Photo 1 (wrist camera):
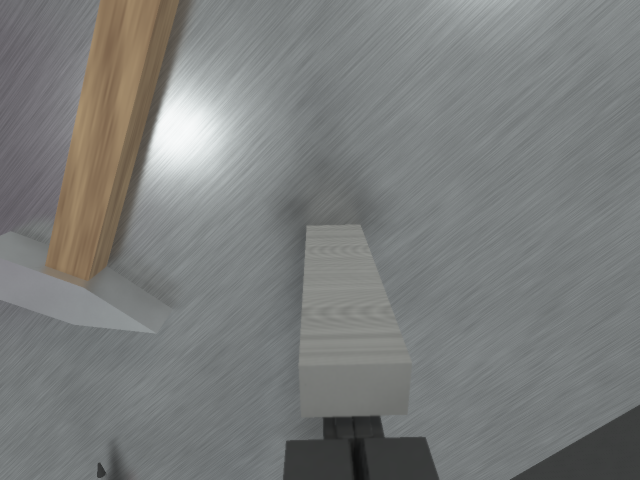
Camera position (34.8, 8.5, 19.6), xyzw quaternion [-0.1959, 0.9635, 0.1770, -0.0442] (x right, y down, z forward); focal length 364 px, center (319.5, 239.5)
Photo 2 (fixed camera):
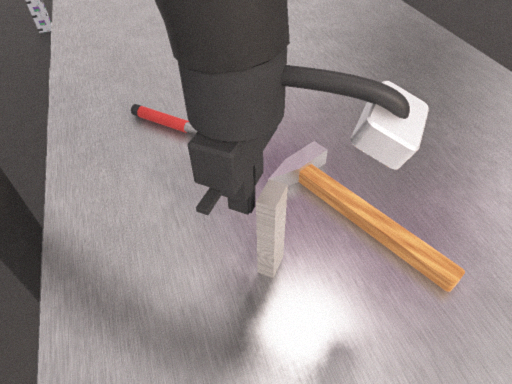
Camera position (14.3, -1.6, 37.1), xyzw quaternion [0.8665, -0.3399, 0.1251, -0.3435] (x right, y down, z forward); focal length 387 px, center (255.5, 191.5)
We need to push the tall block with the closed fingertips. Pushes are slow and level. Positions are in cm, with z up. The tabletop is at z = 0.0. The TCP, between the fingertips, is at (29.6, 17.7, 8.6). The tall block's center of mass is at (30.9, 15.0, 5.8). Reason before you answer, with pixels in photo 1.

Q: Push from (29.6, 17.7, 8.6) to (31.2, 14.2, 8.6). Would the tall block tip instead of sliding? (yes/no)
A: Center of mass: (340, 289)
Path: (346, 393) to (347, 307)
The push is 8.6 cm up, and the edge of the base is 0.9 cm past the center of mass.
Tipping takes table friction over about 0.1, and most tables have more.
Answer: yes
